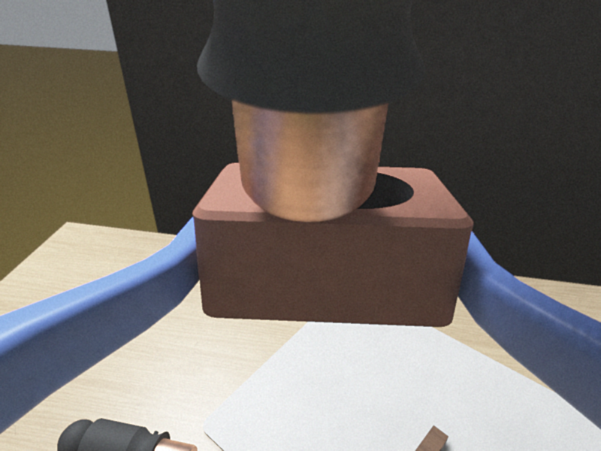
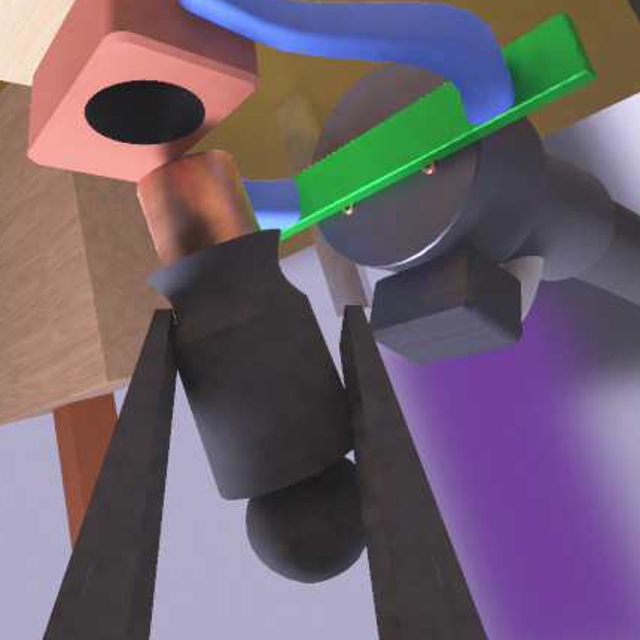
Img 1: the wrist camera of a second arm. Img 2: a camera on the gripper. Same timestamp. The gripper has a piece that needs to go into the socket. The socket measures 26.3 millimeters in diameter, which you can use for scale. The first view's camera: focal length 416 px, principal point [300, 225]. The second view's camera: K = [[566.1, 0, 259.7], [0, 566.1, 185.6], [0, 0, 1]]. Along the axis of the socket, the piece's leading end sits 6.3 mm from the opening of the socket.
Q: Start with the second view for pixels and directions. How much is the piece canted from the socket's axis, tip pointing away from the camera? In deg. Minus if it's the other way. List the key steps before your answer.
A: If it were straight, the piece would be seen about 63° from end-on
It's seen about 73° from end-on
Its back end leans 73 - 63 = 10° further from the camera, so its tip points nearer to the camera
Answer: -10
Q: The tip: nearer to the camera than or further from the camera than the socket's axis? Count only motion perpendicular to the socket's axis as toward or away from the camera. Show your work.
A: The second view: tip at [184, 171], socket at [146, 115]
The first view: tip at [308, 179], socket at [353, 186]
Let g be the gap along the axis, d the offset away from the second view's camera, and s the offset to the right in the second view
s ≈ 8.0 mm
In the second view it looks 13.8 mm out along the axis: 0.84 g + 0.54 d - 0.02 s = 13.8
In the first view it looks -8.5 mm across the axis (right is positive): -0.82 d + 0.57 s = -8.5
Solving: g = 6.4 mm, d = 15.9 mm
Answer: Further
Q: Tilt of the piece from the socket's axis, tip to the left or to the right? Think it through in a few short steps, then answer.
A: Tip at [184, 171]
50 mm back along its center line: [258, 371]
If it were straight, that would be at [198, 386]
The difference has a component of 64.2 px to the right
At about 4.63 px/mm, that's 64.2 / 4.63 = 13.9 mm
Its back end leans asin(13.9 / 50) = 16° that way, so its tip points to the left
Answer: Left
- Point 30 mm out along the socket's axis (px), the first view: [364, 39]
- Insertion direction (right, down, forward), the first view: [-0.02, 0.91, 0.42]
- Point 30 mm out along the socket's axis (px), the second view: [150, 243]
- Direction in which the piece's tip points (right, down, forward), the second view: [-0.36, -0.91, 0.22]
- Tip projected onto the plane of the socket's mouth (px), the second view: [182, 149]
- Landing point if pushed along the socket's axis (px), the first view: [307, 210]
